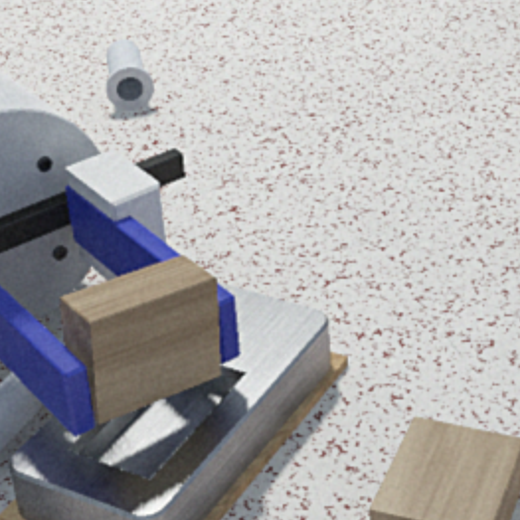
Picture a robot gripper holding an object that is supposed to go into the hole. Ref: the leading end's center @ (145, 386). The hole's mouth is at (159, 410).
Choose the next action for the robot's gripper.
Swing the object's tail end 3.7° to the left and 4.2° nearer to the camera, pivoting on its leading end. Twist it 24.1° anticlockwise, as seen from its tail end. Shift the object 2.9 mm to the right. Then slide it straight in.
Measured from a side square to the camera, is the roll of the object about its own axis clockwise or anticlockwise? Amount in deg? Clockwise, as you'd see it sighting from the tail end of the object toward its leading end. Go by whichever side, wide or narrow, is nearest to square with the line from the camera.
Anticlockwise, 29.2°
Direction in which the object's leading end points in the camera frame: [0.01, 0.89, 0.45]
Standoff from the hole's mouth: 9.7 mm
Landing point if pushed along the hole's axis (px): (149, 415)
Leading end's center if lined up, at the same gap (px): (156, 382)
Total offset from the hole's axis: 3.3 mm
